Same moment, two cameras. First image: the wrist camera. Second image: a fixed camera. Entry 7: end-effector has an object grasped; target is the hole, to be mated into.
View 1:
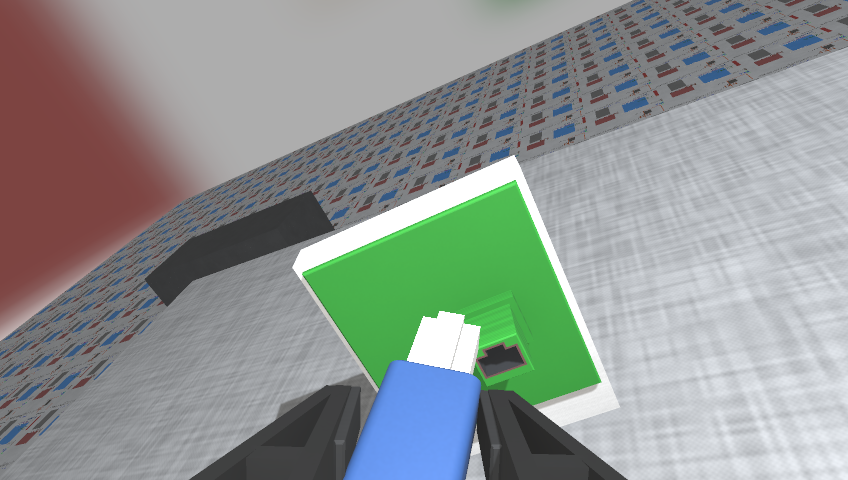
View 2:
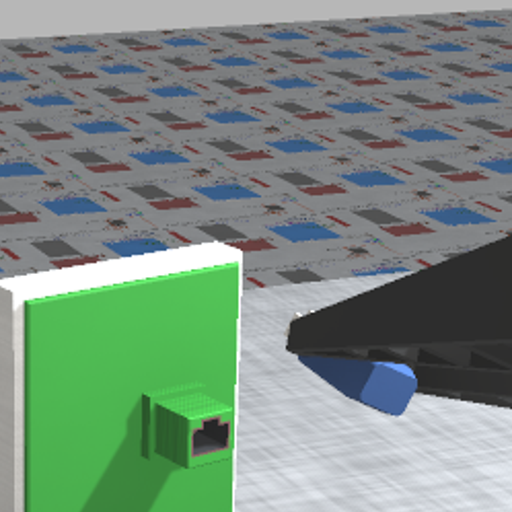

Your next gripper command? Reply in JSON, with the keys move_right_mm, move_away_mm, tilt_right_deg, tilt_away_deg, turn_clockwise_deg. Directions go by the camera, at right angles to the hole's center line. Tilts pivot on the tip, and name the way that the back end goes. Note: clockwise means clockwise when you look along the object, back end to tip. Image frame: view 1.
{"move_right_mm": 11.0, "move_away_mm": 40.9, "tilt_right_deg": 14, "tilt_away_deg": -5, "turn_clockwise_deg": -27}
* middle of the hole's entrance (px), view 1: [501, 361]
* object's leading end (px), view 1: [451, 332]
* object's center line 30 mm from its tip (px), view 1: [412, 463]
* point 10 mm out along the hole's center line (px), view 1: [505, 384]
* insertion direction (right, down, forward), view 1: [0.01, -0.44, 0.90]
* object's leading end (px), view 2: [306, 331]
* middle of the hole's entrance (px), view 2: [210, 439]
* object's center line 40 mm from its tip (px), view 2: [374, 379]
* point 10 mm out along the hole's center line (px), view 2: [232, 449]
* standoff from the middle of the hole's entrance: 38.1 mm
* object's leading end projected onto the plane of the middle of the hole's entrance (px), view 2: [218, 295]
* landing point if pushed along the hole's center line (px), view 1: [446, 247]
